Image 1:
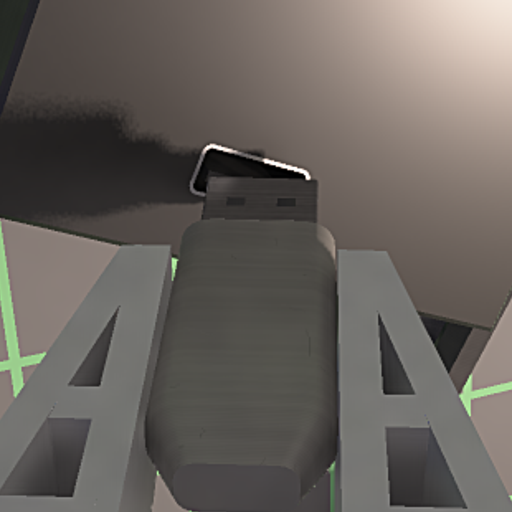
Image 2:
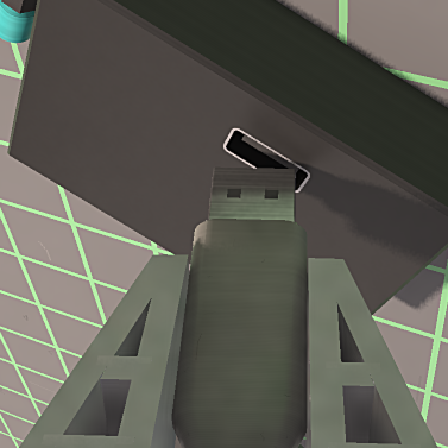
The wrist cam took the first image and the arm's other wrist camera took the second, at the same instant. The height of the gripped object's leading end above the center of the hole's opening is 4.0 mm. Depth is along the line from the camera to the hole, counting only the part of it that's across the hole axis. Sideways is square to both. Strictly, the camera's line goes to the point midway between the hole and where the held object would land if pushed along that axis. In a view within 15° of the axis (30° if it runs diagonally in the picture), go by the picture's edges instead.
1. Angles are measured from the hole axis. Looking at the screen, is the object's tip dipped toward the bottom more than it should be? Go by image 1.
No

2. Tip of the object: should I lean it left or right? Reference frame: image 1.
Left.

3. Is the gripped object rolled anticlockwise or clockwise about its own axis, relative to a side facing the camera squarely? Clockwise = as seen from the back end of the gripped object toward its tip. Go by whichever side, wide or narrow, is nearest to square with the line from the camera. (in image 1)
anticlockwise

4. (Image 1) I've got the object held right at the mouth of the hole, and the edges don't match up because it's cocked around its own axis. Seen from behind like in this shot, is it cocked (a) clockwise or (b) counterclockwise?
b

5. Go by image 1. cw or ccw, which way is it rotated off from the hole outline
ccw
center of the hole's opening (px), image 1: [250, 181]
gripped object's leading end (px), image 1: [263, 195]
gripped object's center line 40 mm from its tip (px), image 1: [242, 427]
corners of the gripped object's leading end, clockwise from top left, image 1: [208, 175], [318, 178], [317, 214], [209, 212]
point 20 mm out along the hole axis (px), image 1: [314, 256]
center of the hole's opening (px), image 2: [266, 160]
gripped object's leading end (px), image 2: [254, 178]
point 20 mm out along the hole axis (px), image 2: [208, 258]
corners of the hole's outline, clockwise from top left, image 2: [235, 128], [309, 173], [296, 191], [224, 147]
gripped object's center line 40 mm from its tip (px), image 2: [240, 414]
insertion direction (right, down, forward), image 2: [0.39, -0.70, 0.59]
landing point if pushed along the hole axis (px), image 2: [265, 160]
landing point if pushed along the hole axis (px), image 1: [251, 181]
